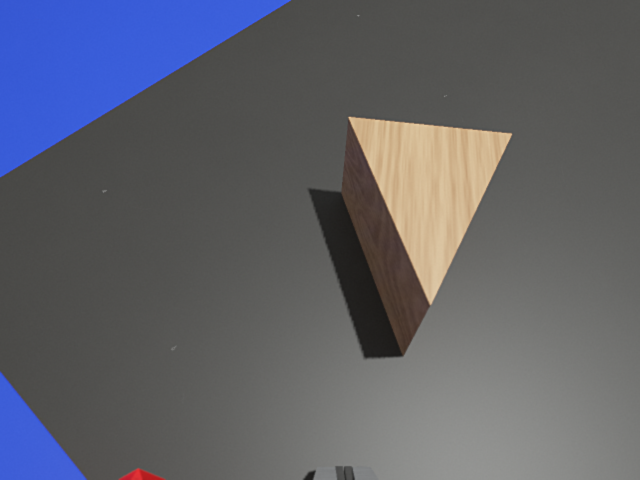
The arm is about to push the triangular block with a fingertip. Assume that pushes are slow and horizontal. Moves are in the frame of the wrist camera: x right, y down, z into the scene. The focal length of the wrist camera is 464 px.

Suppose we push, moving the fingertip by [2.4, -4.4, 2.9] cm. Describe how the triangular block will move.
It slides, and turns counterclockwise by about 10° (seen from above).
